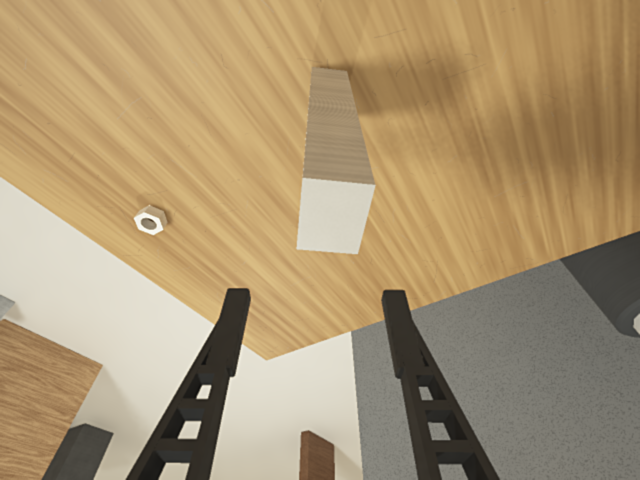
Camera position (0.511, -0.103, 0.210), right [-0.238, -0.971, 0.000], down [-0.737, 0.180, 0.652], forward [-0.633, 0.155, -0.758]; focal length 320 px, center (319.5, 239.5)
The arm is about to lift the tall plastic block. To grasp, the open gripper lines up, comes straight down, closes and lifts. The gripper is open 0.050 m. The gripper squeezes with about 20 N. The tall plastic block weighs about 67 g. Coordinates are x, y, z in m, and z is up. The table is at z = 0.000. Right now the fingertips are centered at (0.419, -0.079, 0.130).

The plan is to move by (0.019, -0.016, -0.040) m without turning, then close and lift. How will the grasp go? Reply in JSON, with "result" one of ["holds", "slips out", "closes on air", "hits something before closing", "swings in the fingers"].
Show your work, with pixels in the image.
Open fingertips: (284, 186) and (400, 188)
Their height above the table: 0.091 m
Way in: clear.
The fingers overlap it by 0.039 m from their tips.
Width at the pads: 0.022 m
Once gripped, the pads press on it head-on.
Weight: about 67 g
Center of mass: (328, 135), 0.013 m horizontally from the middle of where it's gripped
The pads can hold that.
Answer: {"result": "holds"}

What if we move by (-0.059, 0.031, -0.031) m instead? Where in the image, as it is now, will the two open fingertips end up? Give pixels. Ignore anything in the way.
(247, 324) and (332, 324)

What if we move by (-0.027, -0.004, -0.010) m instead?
(284, 313) and (394, 314)
